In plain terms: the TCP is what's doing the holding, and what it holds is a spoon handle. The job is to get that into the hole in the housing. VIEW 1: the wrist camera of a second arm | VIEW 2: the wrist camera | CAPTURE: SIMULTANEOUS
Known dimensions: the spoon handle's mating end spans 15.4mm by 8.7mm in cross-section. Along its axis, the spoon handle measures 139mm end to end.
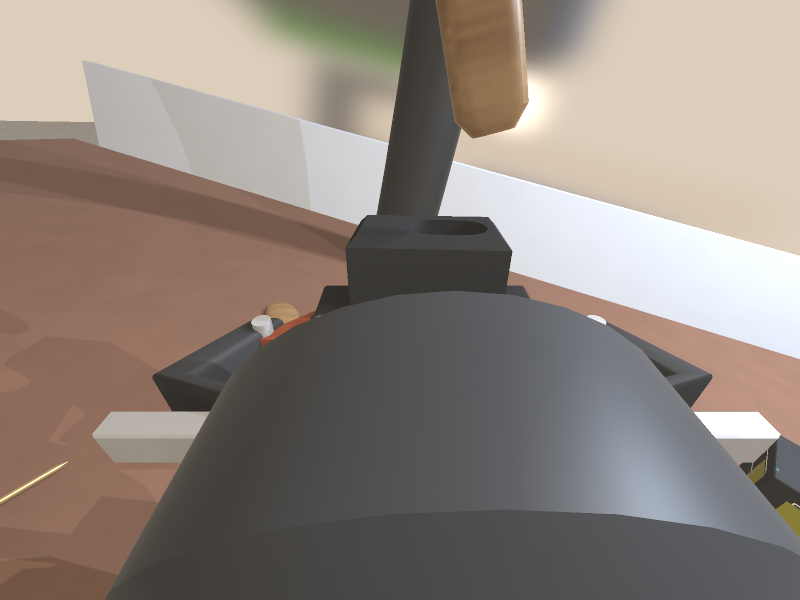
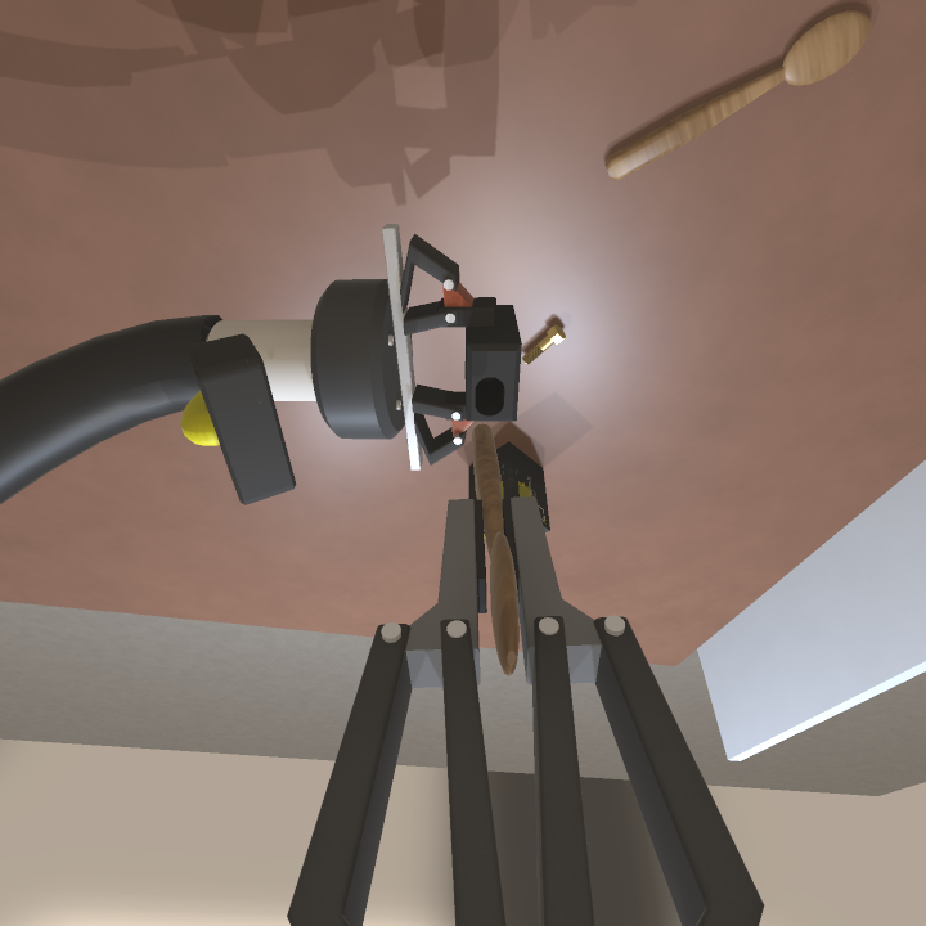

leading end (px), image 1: [493, 132]
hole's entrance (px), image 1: [448, 226]
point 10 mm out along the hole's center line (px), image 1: [450, 186]
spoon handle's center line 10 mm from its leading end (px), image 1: [487, 79]
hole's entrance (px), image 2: [489, 397]
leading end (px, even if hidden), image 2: [482, 438]
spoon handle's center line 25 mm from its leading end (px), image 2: [484, 458]
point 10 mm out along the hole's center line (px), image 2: [490, 408]
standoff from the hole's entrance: 22.1 mm
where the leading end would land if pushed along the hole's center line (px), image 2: [480, 412]
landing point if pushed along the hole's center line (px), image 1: [481, 232]
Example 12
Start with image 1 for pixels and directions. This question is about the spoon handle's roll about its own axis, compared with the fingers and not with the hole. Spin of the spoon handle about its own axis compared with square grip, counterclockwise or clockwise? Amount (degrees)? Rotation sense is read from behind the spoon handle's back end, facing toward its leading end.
2° clockwise
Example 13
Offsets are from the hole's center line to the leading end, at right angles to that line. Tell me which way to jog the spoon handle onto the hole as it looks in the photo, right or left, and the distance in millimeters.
Left, 8.5 millimeters
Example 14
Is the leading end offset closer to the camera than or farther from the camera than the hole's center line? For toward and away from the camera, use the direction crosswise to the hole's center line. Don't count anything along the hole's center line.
closer
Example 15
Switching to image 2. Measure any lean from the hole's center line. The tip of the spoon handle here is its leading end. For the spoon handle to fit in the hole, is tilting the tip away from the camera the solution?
No
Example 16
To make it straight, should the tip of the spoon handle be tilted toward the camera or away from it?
The tip should be tilted 14° toward the camera.
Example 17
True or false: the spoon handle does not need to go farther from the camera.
True
